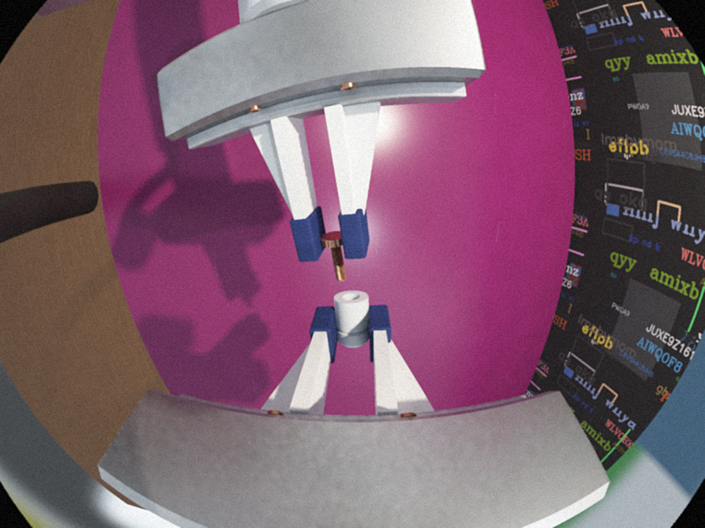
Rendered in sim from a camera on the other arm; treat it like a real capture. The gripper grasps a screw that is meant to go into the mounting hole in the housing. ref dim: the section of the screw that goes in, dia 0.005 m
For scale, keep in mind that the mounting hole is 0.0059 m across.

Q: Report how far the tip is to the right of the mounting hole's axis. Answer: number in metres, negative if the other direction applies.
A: -0.0040
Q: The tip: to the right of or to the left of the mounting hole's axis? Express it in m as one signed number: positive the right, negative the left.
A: -0.0040
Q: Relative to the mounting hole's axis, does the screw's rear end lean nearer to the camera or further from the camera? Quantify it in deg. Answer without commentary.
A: 12° nearer
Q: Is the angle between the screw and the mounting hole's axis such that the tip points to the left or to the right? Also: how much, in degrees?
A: 5° right
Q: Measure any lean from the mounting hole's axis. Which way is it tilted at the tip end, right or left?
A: right
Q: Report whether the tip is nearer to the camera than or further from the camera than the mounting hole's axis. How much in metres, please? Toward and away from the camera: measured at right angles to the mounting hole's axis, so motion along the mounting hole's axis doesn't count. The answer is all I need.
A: 0.0080 m further
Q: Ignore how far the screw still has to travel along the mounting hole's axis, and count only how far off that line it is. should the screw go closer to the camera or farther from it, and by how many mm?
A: closer to the camera, 8.0 mm
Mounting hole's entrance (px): [351, 296]
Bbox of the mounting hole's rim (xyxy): [344, 294, 357, 299]
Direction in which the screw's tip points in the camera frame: [0.13, 0.86, 0.48]
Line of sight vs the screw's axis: 60°
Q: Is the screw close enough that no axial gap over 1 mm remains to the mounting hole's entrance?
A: No
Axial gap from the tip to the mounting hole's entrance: 0.0063 m
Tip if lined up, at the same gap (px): [350, 283]
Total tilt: 14°
